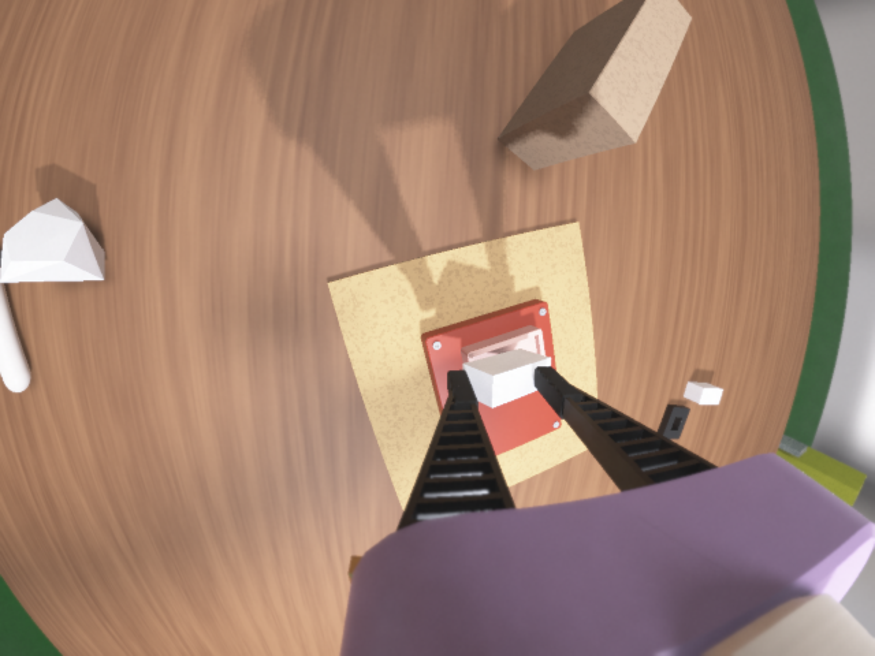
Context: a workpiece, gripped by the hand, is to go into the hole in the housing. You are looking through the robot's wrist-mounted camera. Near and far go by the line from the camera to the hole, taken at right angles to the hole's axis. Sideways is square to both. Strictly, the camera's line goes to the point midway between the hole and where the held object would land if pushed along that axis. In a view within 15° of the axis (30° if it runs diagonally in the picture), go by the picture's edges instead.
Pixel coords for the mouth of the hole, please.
[509, 358]
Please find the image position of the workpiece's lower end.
[492, 369]
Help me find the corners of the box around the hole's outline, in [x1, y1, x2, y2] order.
[473, 334, 541, 383]
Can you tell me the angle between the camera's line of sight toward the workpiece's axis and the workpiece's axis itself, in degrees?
48
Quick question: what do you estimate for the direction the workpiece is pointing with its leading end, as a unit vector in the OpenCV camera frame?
[-0.59, -0.19, 0.79]
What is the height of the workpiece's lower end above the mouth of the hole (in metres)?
0.013
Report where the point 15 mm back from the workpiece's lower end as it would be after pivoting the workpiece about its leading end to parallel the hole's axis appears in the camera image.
[506, 379]
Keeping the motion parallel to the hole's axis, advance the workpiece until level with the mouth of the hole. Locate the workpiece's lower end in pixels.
[482, 362]
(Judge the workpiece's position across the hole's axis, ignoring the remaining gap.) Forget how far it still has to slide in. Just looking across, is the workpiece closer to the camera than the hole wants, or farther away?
closer
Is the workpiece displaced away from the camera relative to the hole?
No
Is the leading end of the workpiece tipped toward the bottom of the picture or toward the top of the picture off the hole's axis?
down
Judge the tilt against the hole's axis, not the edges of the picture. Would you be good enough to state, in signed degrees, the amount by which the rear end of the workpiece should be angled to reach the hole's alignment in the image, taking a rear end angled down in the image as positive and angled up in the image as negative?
+10°
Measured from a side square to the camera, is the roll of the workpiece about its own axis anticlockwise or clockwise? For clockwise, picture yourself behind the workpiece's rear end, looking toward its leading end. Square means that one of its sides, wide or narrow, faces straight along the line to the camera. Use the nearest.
anticlockwise
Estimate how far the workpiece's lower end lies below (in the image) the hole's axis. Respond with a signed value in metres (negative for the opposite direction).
0.010
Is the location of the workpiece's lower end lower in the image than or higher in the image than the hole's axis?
lower
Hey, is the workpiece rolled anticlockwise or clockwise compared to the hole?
clockwise
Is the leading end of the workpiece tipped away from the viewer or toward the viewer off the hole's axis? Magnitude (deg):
16 deg toward
